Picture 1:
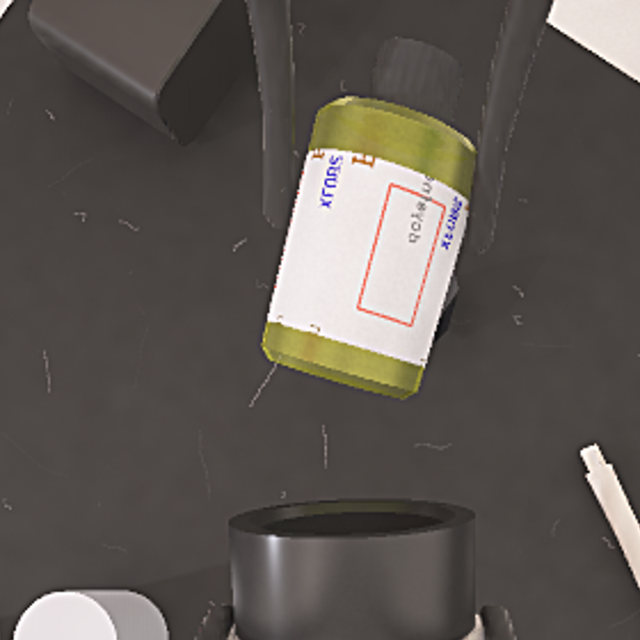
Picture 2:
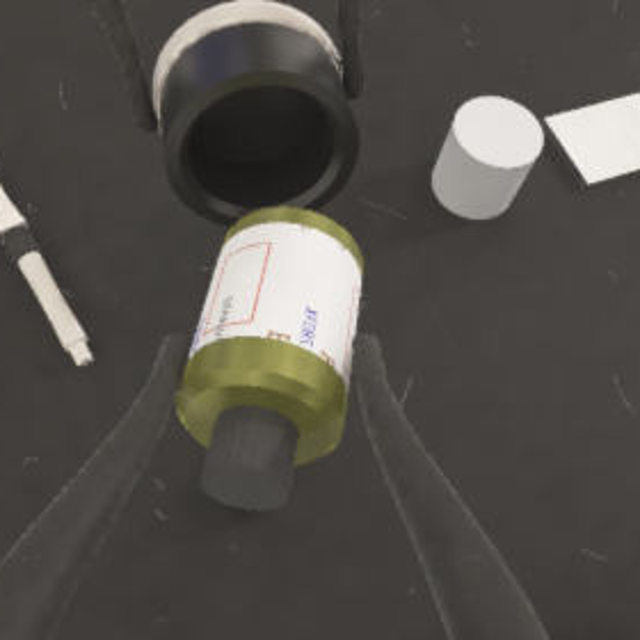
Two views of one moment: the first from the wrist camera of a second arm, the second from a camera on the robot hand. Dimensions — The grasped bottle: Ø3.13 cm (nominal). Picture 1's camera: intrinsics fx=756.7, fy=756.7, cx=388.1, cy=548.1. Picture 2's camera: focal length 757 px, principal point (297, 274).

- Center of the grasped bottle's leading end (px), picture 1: (337, 379)
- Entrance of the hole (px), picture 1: (352, 515)
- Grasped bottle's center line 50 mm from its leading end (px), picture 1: (410, 106)
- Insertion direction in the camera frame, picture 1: [0.02, 0.98, 0.20]
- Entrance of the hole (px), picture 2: (263, 157)
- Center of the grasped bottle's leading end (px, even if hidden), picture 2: (293, 254)
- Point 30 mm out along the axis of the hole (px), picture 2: (281, 244)
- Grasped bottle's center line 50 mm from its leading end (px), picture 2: (252, 449)
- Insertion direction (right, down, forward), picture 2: [-0.16, -0.72, 0.67]
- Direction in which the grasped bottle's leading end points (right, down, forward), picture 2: [0.14, -0.72, 0.68]
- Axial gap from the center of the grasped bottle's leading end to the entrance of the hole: 26 mm
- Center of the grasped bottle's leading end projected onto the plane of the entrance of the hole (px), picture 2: (277, 180)
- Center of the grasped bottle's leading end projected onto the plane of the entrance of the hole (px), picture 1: (342, 509)

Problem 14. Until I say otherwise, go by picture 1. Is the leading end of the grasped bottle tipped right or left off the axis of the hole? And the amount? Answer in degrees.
Left, 17°

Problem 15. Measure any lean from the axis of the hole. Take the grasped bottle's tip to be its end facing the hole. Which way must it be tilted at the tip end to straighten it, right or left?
right

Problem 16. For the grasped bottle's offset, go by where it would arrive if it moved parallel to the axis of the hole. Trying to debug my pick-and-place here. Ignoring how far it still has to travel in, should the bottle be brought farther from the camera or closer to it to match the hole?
Closer

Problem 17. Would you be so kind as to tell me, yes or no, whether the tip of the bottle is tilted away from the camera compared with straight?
Yes

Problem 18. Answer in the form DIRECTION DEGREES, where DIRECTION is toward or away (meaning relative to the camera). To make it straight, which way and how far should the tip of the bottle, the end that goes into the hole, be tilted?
toward 3

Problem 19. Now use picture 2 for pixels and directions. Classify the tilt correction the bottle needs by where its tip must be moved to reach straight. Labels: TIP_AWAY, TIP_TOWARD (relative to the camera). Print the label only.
TIP_TOWARD

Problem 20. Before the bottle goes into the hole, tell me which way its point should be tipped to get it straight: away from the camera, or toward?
Toward
